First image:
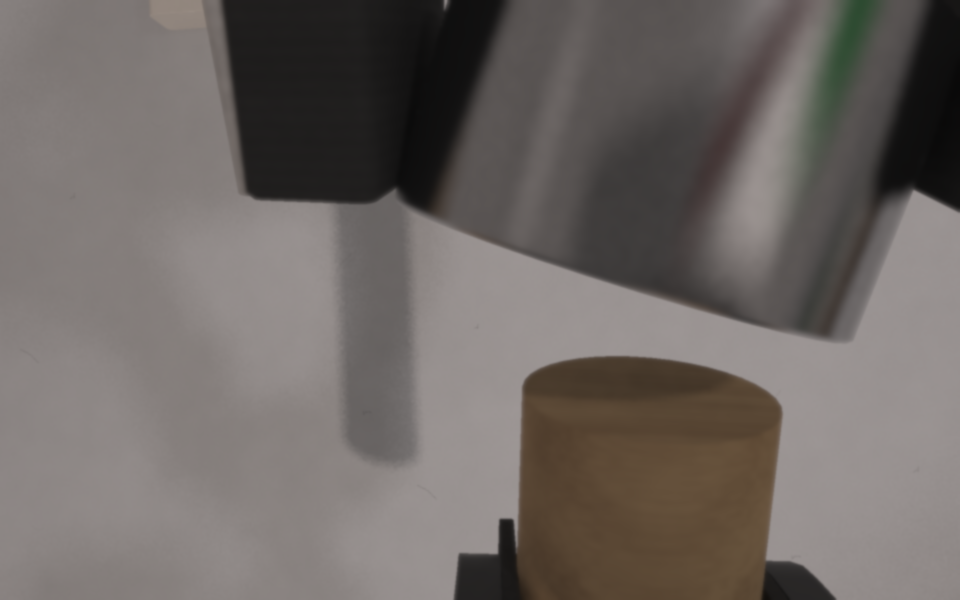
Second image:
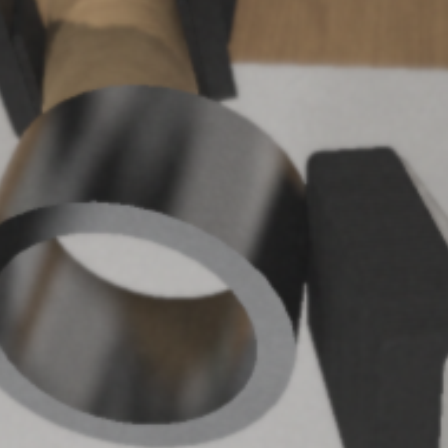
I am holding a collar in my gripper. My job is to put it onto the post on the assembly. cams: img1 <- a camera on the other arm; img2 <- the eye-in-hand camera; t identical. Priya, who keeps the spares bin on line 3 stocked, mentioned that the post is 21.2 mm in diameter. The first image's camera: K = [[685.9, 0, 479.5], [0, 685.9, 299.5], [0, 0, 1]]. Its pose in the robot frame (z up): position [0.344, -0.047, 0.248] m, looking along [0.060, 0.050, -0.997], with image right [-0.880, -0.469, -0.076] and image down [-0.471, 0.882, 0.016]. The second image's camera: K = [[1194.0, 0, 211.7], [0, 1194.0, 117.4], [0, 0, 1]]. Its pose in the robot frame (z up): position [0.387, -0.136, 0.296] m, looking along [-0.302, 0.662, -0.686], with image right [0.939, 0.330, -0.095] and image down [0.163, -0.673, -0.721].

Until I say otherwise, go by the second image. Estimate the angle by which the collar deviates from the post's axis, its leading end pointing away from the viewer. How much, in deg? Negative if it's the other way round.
-5
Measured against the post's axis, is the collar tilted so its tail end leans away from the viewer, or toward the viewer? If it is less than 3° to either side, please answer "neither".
away
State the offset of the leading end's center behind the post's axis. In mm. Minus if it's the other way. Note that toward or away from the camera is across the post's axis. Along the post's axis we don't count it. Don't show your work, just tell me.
0.2
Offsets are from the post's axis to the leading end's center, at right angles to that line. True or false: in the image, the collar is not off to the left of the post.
True
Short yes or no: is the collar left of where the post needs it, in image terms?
No
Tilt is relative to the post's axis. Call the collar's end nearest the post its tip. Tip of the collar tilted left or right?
Right
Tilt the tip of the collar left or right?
Left
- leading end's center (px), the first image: [611, 263]
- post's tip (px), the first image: [647, 392]
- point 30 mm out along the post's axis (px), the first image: [674, 16]
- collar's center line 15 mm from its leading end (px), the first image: [671, 82]
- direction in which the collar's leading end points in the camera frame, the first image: [-0.28, 0.94, 0.16]
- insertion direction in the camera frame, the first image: [-0.02, 0.98, 0.21]
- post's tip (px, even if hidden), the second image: [125, 161]
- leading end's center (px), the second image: [158, 210]
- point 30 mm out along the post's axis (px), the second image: [135, 318]
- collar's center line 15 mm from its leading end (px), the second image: [132, 300]
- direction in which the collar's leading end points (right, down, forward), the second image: [0.16, -0.59, 0.79]
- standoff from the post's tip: 10.9 mm
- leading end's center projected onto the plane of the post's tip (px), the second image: [153, 159]
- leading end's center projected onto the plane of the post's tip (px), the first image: [604, 388]
